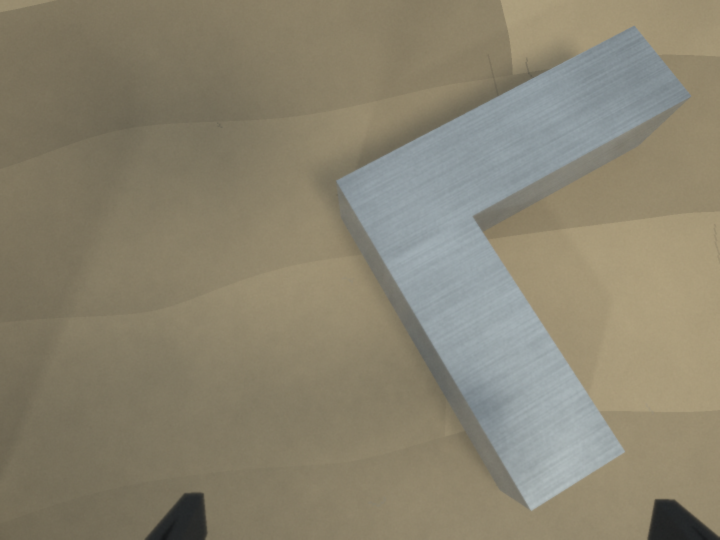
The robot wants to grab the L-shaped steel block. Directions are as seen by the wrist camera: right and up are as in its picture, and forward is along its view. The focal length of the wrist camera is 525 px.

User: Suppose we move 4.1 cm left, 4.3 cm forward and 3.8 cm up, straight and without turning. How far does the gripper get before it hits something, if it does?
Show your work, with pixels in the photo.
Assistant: Path of the gripper's tip: (427, 516) to (233, 276)
Height above the table: 7.7 cm to 4.5 cm
Nothing is in the way.
Answer: All the way

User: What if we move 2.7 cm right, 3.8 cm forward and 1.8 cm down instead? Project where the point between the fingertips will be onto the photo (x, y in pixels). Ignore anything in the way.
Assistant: (524, 515)
